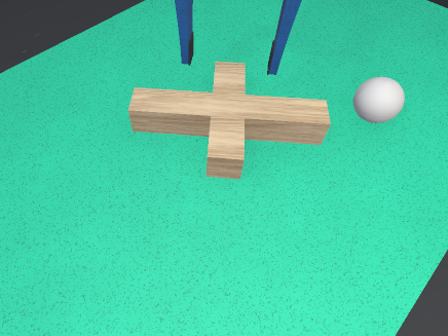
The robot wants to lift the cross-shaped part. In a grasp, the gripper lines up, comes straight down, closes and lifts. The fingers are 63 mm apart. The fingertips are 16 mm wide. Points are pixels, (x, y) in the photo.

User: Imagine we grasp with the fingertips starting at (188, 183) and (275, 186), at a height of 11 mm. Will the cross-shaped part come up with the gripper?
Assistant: No
